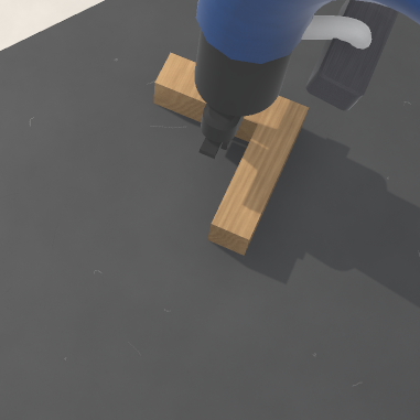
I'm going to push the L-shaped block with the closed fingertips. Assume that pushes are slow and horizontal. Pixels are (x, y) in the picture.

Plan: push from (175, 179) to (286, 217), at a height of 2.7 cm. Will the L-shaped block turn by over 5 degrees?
Yes
